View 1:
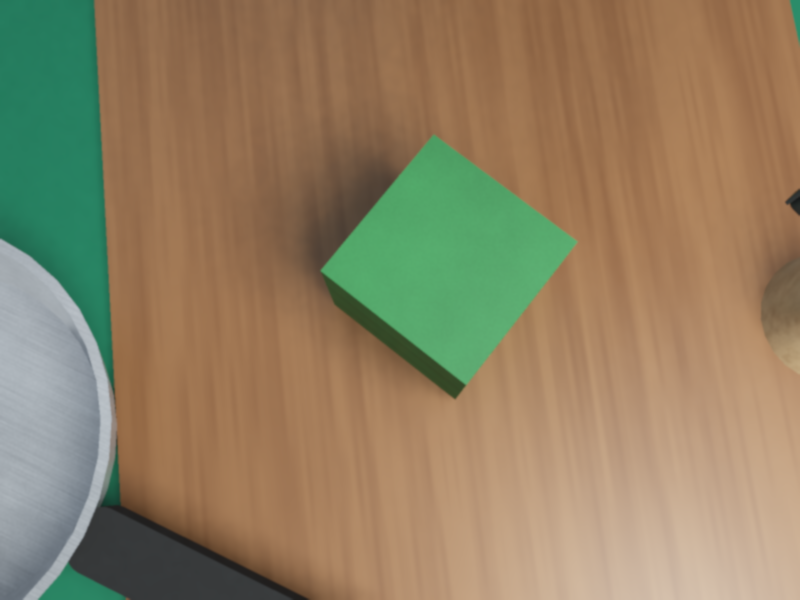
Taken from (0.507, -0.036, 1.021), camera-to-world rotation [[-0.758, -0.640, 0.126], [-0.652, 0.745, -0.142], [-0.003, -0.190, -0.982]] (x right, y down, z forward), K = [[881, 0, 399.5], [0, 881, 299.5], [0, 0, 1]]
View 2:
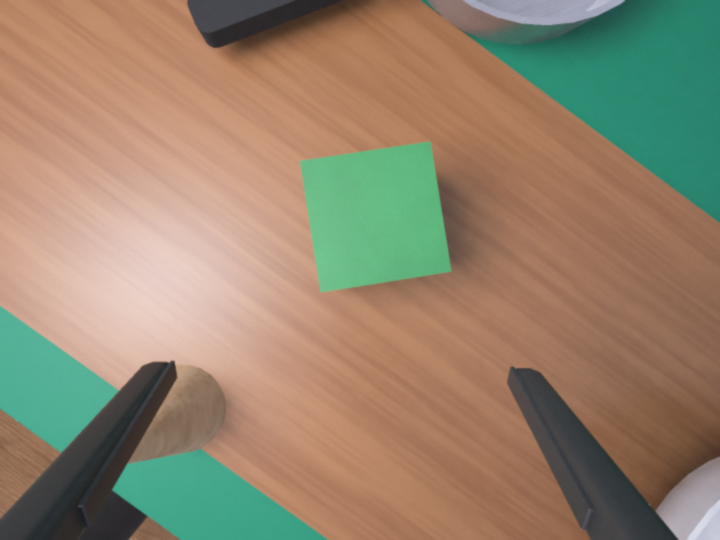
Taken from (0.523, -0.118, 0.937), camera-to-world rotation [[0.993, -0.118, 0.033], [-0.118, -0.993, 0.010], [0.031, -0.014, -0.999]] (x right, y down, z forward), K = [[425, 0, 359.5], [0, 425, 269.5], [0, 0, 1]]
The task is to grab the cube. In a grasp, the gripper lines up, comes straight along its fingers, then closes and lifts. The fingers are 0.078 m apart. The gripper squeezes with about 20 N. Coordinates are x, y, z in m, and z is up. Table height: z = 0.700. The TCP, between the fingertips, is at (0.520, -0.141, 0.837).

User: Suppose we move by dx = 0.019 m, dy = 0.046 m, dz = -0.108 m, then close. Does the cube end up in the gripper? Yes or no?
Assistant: Yes

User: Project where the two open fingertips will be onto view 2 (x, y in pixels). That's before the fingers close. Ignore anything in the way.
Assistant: (293, 222) and (451, 226)

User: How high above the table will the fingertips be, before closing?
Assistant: 0.028 m
